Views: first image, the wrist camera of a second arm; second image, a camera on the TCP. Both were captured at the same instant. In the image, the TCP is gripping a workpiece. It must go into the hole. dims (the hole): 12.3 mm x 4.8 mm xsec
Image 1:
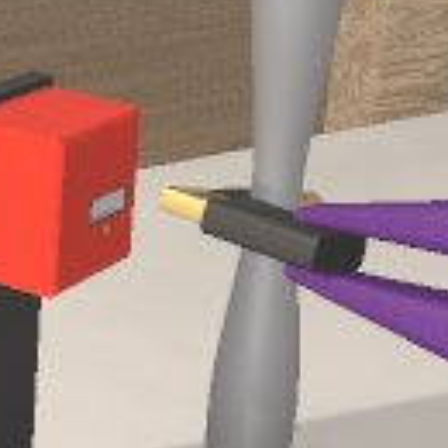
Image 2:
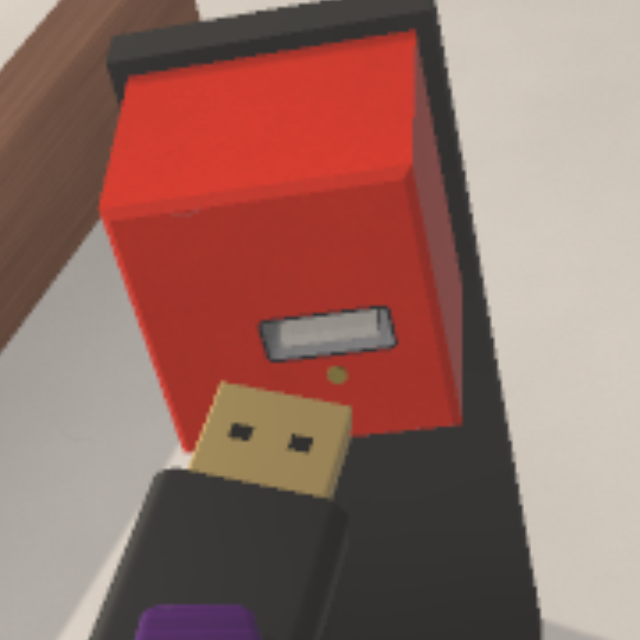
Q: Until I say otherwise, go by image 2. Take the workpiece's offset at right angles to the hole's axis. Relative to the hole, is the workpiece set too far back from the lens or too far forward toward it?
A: Too far forward toward the lens, 5 mm.
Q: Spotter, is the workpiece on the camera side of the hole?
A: Yes
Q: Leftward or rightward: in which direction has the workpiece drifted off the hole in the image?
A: Leftward
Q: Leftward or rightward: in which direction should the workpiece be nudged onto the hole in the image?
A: Rightward
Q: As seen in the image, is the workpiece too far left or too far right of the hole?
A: Too far left
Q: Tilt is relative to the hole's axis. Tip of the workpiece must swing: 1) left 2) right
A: 1
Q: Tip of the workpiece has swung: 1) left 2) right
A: 2
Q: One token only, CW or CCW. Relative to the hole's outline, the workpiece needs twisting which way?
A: CCW
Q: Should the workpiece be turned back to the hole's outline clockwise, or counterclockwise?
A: counterclockwise
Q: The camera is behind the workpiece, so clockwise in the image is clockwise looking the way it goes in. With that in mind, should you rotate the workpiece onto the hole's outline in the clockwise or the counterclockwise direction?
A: Rotate it in the counterclockwise direction.
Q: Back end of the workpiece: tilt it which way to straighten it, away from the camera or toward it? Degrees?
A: Toward the camera, 2.8°
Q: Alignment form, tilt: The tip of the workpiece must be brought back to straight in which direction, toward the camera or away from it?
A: The tip must be brought back 2.8° away from the camera.
